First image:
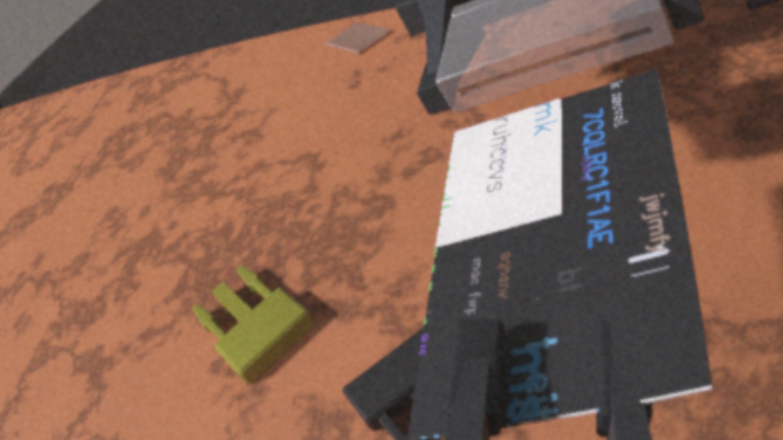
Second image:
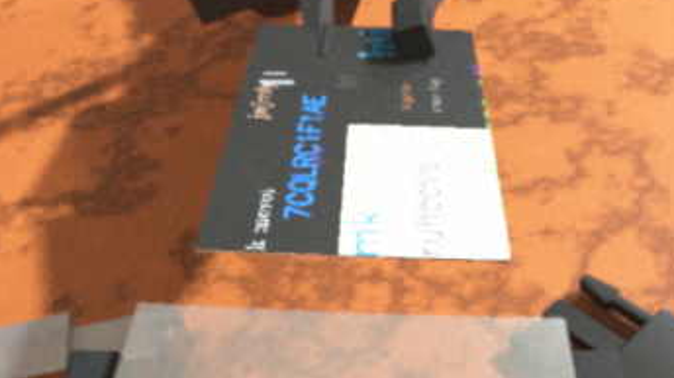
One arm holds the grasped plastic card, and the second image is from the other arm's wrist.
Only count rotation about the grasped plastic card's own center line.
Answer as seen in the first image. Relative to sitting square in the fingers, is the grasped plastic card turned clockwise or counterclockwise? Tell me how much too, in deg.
counterclockwise, 22°

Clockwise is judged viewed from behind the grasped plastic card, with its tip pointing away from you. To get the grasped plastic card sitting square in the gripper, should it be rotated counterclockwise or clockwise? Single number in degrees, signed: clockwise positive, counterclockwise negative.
+22

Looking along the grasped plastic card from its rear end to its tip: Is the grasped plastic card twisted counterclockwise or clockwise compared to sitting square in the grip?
counterclockwise
